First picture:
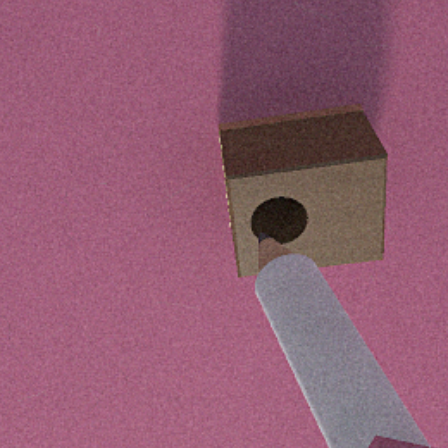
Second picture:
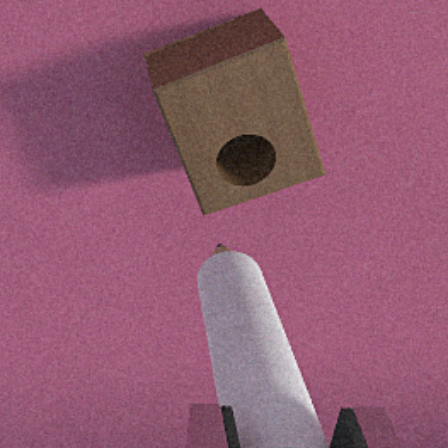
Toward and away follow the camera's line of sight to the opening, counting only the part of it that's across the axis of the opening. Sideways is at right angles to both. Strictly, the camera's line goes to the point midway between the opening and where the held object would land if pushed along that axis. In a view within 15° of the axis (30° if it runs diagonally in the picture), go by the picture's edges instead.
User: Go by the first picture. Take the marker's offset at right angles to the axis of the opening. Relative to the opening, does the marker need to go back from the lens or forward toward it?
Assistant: Back from the lens, 15 mm.

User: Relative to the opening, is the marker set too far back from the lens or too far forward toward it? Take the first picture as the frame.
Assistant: Too far forward toward the lens, 15 mm.

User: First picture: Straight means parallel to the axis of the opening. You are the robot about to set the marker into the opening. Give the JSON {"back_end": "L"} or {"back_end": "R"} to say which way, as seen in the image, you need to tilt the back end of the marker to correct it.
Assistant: {"back_end": "L"}

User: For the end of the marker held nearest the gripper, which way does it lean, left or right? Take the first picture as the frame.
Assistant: right

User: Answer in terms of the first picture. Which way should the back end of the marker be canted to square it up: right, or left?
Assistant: It should be canted left.

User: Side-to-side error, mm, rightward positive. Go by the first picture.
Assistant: -5 mm

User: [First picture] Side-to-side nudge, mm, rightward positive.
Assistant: 5 mm

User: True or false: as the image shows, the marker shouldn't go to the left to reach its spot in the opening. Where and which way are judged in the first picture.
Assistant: True
